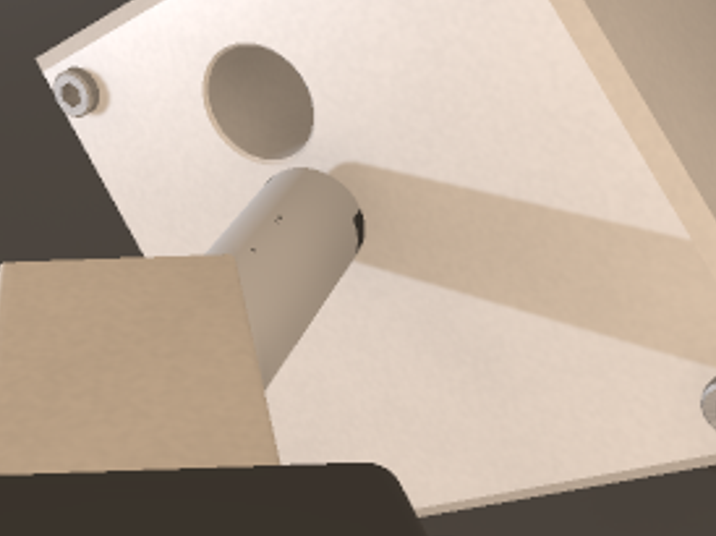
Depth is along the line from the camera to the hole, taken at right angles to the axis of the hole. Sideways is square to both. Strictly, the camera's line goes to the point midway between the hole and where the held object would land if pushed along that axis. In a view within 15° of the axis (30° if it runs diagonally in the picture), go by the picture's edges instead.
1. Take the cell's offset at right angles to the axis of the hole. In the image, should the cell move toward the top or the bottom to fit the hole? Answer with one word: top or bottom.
top
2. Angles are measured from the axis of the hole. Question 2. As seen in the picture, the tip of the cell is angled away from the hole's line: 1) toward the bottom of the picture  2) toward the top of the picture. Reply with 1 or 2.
2
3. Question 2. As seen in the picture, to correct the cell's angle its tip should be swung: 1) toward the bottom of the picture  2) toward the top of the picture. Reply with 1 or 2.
1
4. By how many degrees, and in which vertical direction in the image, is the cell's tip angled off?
6° up
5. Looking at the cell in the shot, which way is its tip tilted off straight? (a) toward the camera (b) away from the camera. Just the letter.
b
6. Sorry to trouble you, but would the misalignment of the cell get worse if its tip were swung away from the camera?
Yes
